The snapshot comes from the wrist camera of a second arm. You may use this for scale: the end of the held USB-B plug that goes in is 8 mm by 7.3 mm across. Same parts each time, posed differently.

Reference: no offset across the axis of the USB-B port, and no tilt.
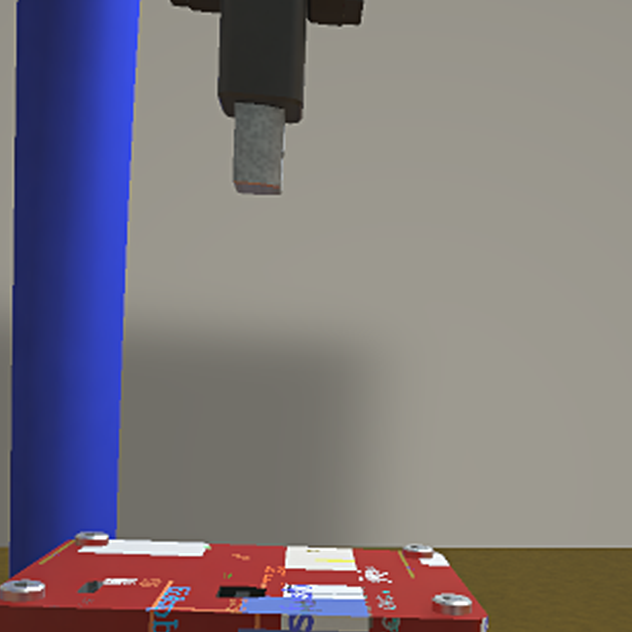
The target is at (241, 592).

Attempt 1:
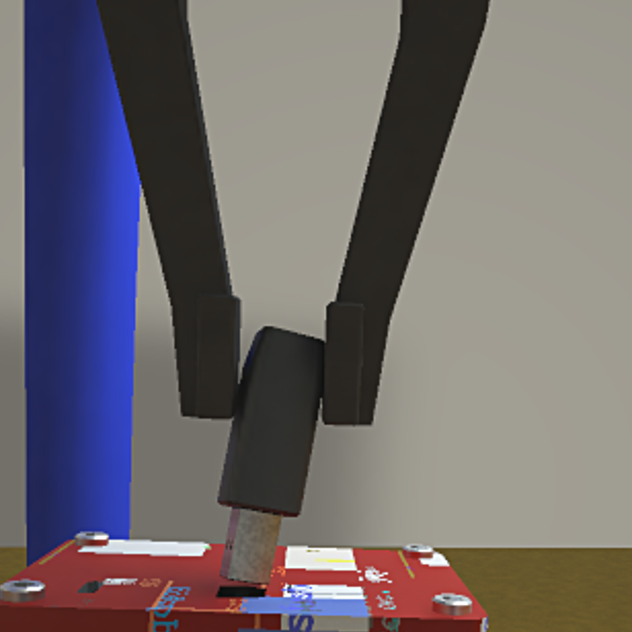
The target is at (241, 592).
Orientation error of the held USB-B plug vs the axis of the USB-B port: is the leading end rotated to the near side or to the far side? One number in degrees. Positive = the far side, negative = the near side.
-10
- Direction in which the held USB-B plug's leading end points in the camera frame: [-0.17, 0.98, -0.09]
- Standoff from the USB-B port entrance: 1.3 mm

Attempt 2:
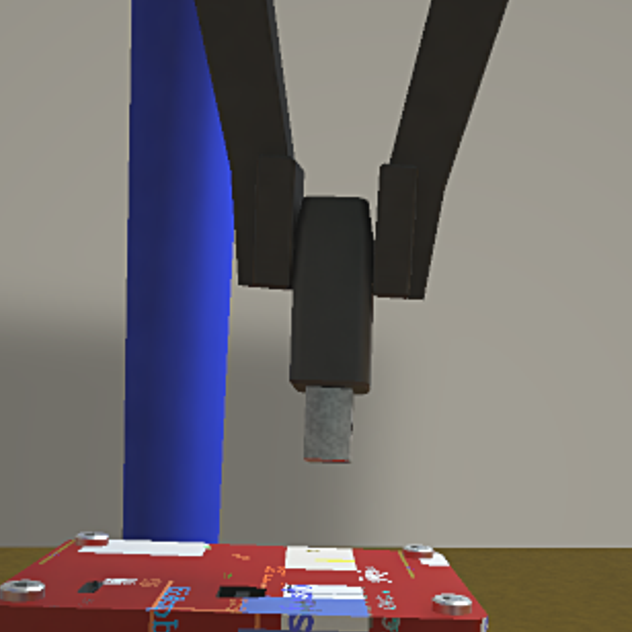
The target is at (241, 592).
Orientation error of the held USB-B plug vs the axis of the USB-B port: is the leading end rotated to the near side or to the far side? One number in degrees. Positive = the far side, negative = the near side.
-8
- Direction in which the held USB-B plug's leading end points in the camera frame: [-0.03, 1.00, -0.03]
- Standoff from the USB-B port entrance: 22.3 mm

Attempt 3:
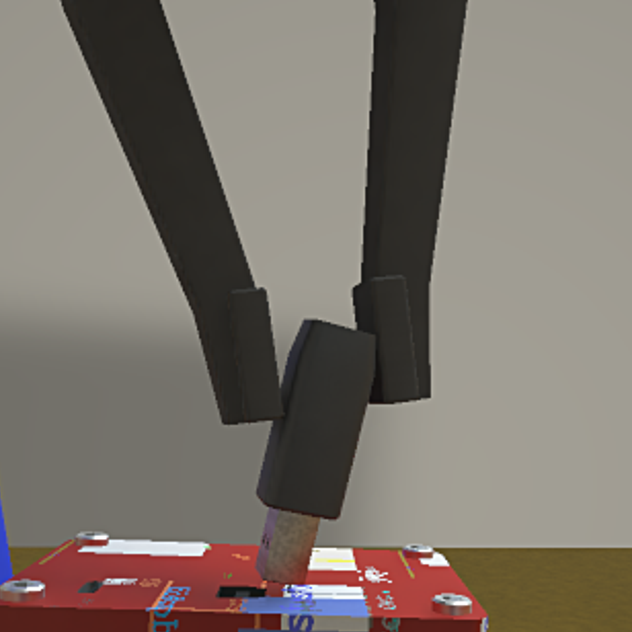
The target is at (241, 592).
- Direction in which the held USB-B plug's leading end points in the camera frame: [-0.24, 0.97, 0.08]
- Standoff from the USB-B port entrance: 2.6 mm
